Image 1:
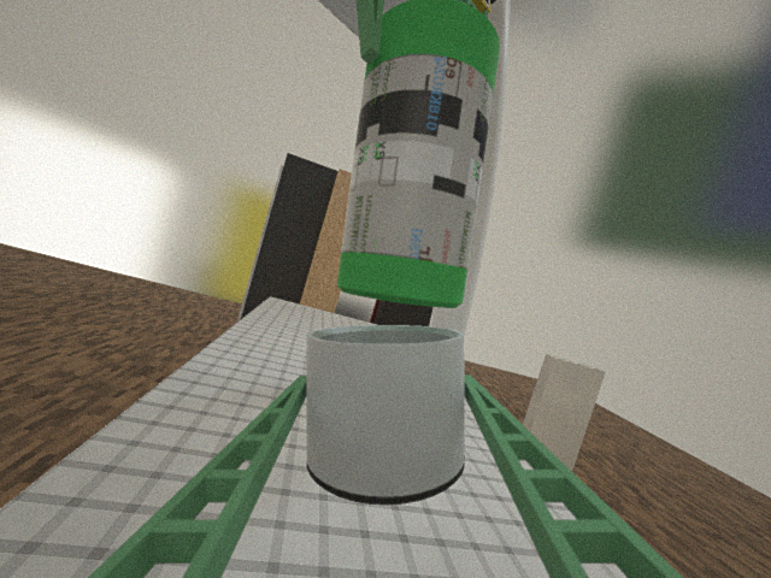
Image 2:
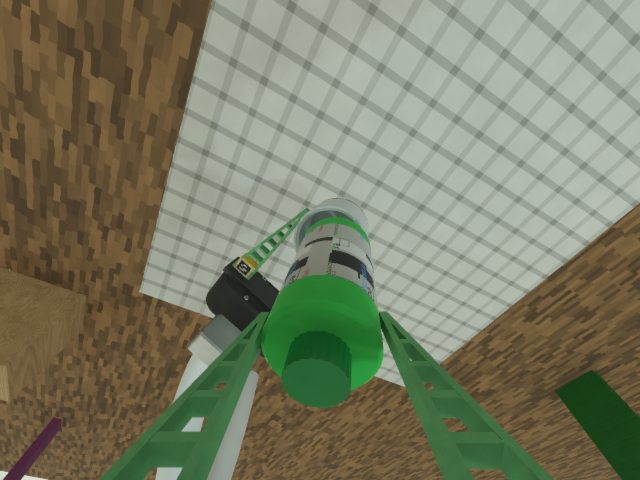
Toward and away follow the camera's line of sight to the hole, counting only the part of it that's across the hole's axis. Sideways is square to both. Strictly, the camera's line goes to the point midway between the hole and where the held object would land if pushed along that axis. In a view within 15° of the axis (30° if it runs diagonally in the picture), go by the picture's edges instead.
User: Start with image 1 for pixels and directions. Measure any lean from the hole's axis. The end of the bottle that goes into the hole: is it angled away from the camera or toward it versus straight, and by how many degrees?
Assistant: Away from the camera, 2°
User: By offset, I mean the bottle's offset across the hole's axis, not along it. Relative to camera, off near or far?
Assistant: Far
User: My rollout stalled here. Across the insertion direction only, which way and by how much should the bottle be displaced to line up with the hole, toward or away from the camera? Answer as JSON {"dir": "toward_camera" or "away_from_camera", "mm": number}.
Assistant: {"dir": "toward_camera", "mm": 4.5}
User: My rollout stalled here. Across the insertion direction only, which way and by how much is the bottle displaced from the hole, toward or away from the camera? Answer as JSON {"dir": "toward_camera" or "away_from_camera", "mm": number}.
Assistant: {"dir": "away_from_camera", "mm": 4.5}
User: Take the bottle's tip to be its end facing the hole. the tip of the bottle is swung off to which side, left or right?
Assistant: left
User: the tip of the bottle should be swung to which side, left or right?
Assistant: right
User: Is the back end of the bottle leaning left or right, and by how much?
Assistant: Right, 8°
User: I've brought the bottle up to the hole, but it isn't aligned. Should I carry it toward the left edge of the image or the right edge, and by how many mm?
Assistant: The left edge, 4.8 mm
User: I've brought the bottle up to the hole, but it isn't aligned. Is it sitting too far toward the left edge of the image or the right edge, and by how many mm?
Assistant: The right edge, 4.8 mm
